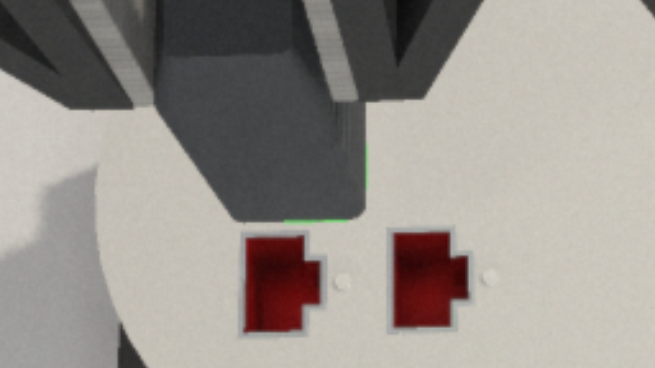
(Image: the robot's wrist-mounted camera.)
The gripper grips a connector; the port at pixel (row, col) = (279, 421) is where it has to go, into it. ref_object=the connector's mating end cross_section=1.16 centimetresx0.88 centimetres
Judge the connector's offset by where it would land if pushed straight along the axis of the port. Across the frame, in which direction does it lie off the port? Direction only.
left
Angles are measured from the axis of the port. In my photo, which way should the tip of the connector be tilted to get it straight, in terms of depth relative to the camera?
Toward the camera
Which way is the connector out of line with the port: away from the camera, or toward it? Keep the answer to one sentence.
It is out of line away from the camera.
